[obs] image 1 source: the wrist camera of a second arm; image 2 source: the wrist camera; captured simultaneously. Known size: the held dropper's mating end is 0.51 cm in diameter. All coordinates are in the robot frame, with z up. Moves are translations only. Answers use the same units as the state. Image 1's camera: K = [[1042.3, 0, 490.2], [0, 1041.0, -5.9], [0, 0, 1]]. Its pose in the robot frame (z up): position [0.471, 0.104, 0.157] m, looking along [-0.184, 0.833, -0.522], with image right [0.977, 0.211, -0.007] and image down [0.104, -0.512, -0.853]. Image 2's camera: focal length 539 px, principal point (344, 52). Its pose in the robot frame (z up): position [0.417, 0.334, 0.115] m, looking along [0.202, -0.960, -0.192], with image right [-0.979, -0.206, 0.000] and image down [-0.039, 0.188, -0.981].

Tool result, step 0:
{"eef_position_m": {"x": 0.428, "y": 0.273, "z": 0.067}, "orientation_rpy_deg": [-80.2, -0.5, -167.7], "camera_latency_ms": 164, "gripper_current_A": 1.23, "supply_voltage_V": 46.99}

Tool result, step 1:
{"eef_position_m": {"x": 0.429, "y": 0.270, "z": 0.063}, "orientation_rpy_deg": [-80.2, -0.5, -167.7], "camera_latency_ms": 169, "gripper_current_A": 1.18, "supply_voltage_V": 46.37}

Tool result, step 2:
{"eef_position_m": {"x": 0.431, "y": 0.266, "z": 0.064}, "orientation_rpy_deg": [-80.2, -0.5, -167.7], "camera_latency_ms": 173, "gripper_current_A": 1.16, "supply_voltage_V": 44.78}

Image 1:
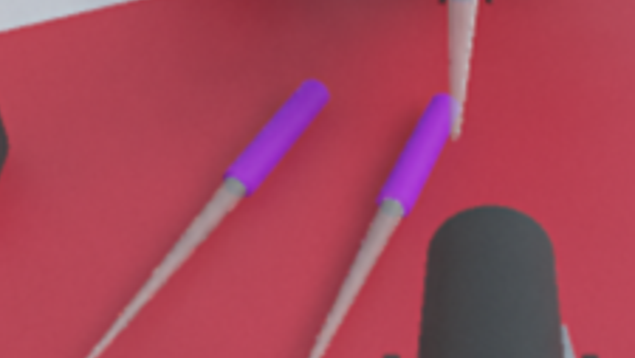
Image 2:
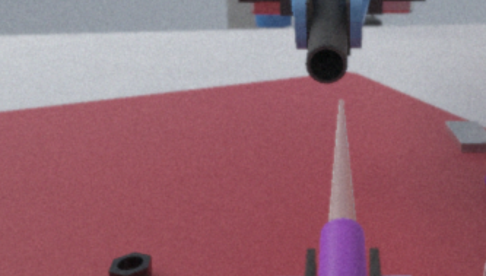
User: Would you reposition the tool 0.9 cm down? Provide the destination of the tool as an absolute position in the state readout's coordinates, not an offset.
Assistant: {"x": 0.431, "y": 0.266, "z": 0.055}
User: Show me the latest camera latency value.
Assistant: 173 ms
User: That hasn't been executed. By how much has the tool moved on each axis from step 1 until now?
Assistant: {"x": 0.002, "y": -0.004, "z": 0.001}
